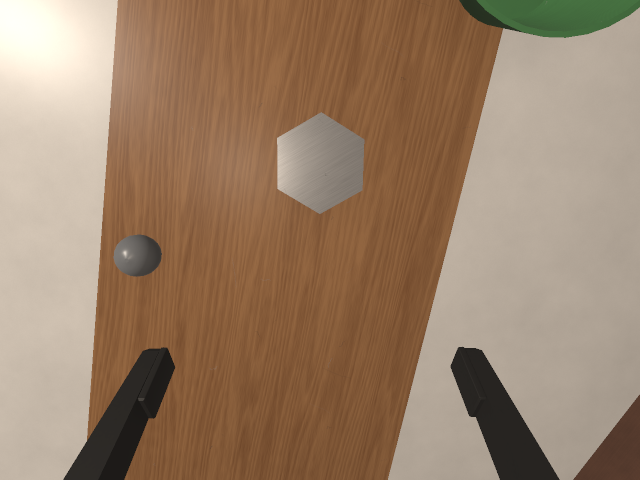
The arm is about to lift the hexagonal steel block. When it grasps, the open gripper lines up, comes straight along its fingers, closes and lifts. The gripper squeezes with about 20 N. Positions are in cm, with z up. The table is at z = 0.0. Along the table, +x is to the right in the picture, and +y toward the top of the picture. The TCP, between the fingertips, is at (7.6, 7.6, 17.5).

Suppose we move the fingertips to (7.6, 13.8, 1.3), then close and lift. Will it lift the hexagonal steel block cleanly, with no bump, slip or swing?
Yes

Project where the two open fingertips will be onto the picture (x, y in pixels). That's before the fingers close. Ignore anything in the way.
(255, 175) and (373, 176)

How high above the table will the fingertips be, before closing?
1.3 cm

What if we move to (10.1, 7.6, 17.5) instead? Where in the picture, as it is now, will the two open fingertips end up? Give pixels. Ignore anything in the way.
(248, 356) and (527, 355)

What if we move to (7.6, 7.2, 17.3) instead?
(175, 366) and (450, 365)

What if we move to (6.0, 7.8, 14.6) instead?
(164, 316) and (388, 316)

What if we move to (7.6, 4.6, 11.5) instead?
(225, 349) and (401, 349)

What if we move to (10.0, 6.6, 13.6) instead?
(265, 332) and (469, 332)

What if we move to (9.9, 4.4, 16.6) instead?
(252, 423) and (498, 422)

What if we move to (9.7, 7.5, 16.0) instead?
(247, 337) and (492, 337)

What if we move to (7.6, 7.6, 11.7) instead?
(222, 296) and (405, 297)
